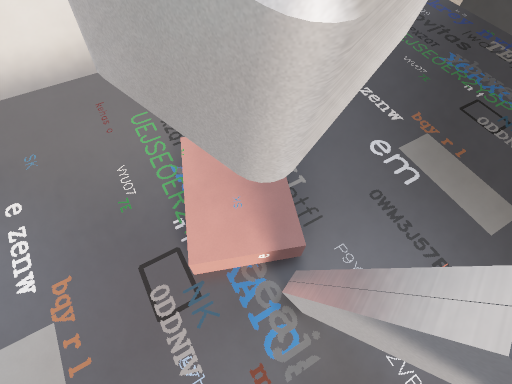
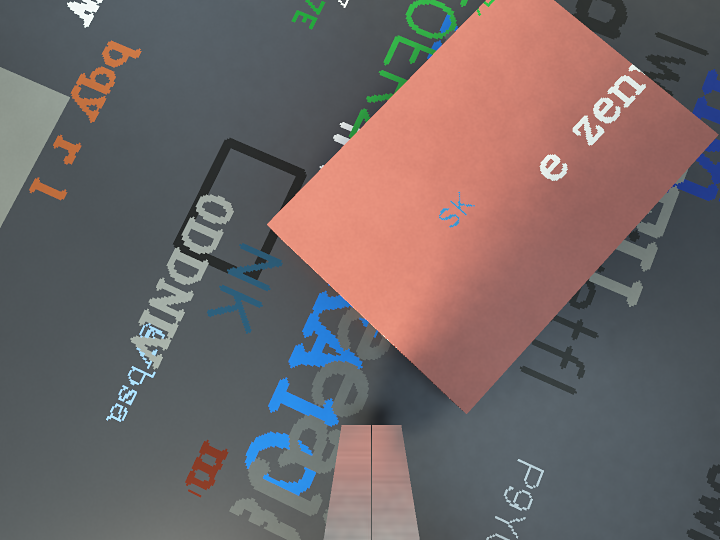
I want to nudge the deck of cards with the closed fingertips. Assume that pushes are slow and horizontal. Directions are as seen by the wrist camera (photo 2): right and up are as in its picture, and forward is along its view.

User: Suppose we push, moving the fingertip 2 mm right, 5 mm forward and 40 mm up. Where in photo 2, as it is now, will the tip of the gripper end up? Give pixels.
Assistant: (380, 276)

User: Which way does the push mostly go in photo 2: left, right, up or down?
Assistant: up

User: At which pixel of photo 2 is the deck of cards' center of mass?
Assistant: (484, 190)

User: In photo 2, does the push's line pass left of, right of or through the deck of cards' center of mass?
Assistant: Left of it

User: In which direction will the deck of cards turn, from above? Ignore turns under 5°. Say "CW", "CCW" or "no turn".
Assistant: CW

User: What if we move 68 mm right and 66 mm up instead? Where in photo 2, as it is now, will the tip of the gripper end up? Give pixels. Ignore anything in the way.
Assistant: (661, 164)
